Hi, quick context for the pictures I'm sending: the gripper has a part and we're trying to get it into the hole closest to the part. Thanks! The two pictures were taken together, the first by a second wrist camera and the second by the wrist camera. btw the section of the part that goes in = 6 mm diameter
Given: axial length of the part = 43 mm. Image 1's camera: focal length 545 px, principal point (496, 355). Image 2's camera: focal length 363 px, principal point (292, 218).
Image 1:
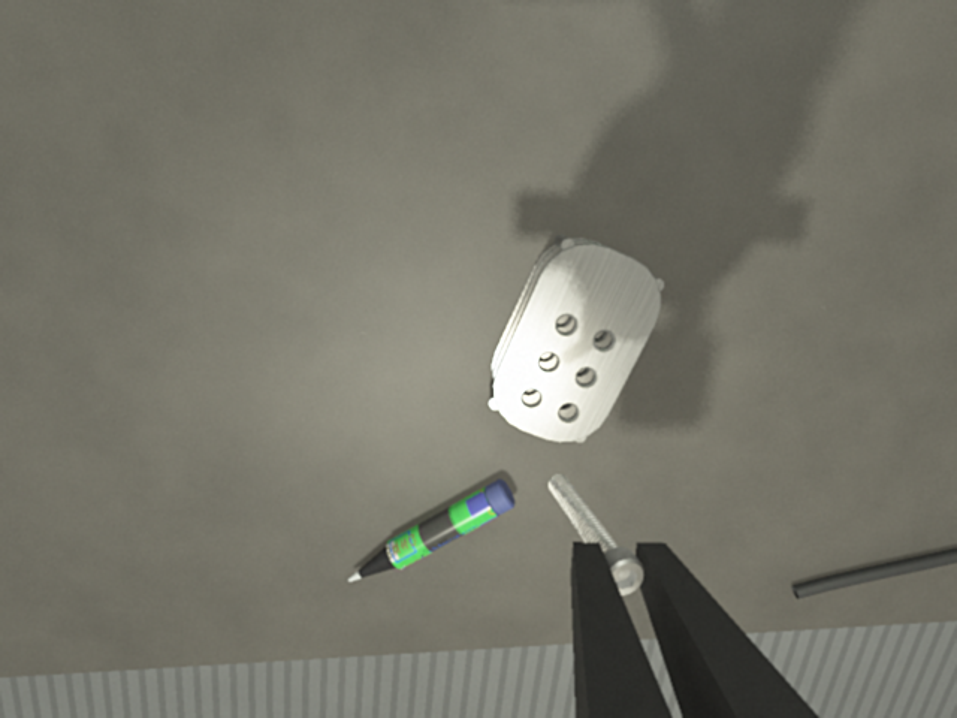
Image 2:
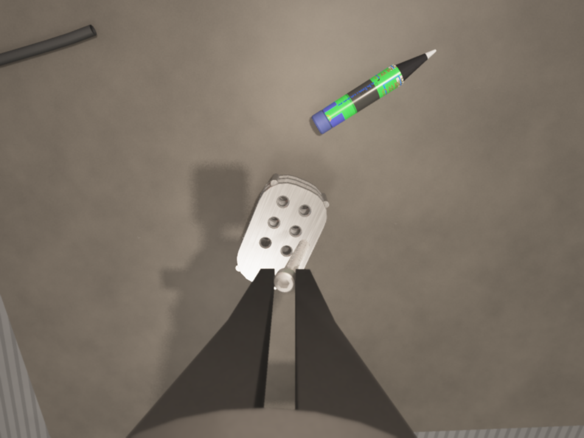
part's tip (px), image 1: (557, 482)
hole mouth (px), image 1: (531, 398)
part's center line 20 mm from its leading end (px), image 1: (584, 520)
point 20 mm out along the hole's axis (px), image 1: (536, 417)
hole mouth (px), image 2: (304, 210)
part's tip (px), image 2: (304, 244)
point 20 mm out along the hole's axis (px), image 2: (305, 219)
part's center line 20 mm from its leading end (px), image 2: (295, 260)
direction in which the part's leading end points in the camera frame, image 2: [0.23, -0.31, 0.92]
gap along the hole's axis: 65.1 mm
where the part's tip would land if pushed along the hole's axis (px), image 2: (301, 209)
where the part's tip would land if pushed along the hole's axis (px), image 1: (536, 401)
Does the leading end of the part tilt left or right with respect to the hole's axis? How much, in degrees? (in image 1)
13° left
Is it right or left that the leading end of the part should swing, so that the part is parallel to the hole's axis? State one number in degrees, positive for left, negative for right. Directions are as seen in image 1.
-13
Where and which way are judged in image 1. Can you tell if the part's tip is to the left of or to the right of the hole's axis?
right
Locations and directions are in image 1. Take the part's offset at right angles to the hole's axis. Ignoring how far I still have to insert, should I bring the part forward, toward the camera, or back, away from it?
I should bring it forward.
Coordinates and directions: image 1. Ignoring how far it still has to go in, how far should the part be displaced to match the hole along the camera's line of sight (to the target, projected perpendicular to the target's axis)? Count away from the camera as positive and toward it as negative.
-1.7 mm
